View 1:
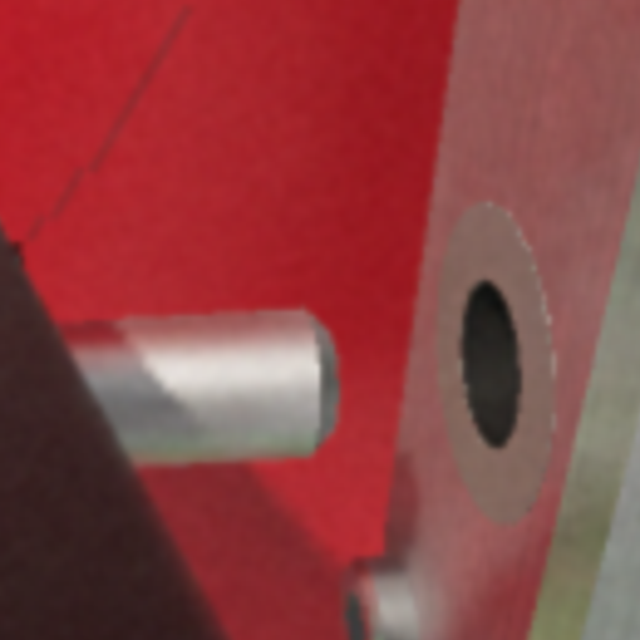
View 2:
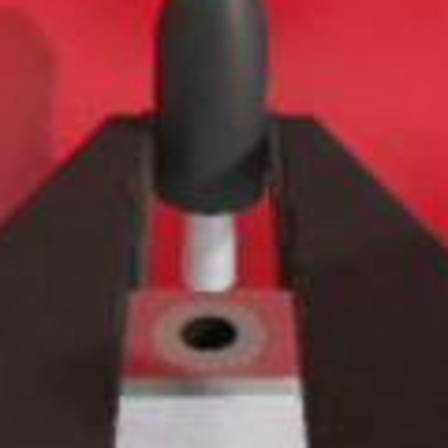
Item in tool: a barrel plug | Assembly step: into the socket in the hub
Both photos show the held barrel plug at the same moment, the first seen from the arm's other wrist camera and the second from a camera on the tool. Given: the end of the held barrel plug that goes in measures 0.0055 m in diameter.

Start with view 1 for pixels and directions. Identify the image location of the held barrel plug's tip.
[327, 382]

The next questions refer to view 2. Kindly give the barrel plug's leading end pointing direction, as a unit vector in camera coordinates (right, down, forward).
[-0.01, 0.97, 0.24]

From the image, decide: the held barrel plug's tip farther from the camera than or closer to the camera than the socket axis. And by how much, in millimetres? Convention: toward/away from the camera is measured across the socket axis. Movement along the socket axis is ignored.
0 mm

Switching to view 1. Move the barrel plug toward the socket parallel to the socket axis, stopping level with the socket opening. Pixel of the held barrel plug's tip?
[491, 366]

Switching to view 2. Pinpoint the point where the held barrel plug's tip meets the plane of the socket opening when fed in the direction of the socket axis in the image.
[208, 334]

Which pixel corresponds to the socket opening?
[208, 333]

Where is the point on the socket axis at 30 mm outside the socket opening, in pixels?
[208, 76]

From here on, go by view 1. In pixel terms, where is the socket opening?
[490, 364]

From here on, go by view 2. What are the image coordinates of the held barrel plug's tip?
[208, 285]

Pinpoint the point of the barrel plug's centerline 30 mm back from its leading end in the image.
[211, 14]

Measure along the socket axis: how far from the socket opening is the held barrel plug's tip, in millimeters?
6 mm

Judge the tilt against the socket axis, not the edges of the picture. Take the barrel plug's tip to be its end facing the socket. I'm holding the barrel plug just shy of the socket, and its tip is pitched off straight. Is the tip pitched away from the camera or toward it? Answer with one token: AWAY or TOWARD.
TOWARD

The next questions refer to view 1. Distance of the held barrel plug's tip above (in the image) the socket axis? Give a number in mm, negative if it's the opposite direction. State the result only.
0
